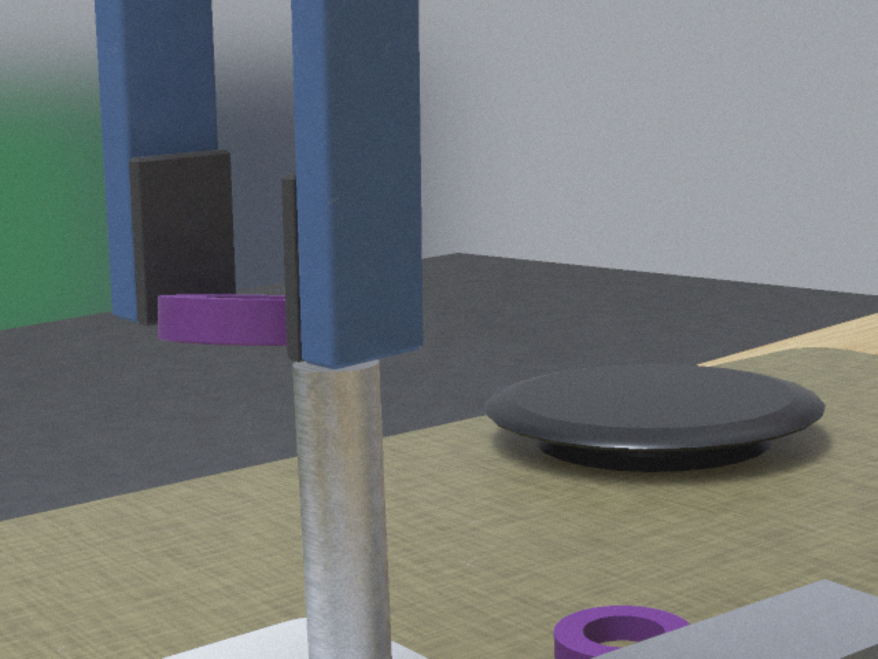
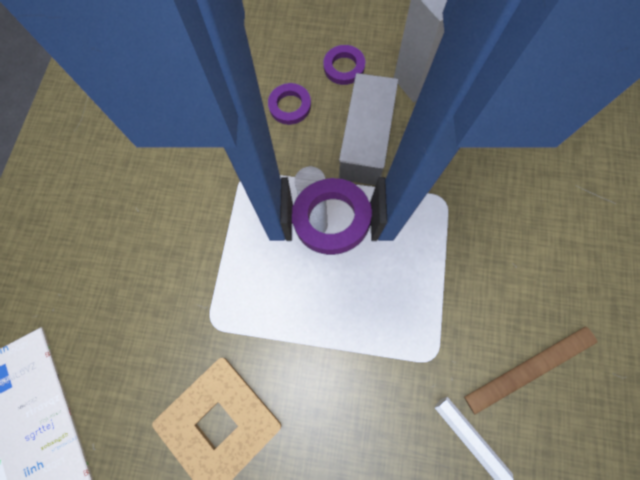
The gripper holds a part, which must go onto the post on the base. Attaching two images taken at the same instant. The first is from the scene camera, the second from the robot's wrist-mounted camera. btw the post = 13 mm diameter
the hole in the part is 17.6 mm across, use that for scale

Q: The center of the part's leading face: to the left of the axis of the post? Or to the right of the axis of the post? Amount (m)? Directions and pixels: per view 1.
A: 0.009 m left
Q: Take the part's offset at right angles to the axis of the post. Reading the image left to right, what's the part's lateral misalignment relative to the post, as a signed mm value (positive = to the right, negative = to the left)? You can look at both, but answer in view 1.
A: -9 mm
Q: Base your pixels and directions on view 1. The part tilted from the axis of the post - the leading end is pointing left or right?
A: Left
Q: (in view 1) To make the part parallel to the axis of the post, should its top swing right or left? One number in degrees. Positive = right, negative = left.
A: -4
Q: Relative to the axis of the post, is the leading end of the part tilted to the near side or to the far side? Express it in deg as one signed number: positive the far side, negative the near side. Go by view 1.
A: -8
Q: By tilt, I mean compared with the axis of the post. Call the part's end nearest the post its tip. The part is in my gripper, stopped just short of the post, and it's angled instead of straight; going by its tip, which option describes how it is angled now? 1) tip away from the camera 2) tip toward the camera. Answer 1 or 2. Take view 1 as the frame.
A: 2
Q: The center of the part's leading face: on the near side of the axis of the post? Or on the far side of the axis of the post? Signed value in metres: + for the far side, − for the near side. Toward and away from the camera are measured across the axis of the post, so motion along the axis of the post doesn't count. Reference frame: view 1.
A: -0.020
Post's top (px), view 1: [336, 363]
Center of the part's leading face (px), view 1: [269, 340]
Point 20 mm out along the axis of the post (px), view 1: [329, 230]
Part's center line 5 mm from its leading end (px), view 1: [269, 303]
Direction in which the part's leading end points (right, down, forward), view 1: [-0.02, 1.00, 0.04]
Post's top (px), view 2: [309, 180]
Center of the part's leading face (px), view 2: [332, 219]
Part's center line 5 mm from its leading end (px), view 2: [331, 213]
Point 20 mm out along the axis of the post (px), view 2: [306, 157]
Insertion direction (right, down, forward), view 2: [0.04, 0.27, 0.96]
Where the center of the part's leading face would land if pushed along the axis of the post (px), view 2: [332, 225]
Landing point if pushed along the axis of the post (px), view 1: [272, 396]
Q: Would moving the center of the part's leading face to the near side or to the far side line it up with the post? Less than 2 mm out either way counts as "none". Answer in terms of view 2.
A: Far side
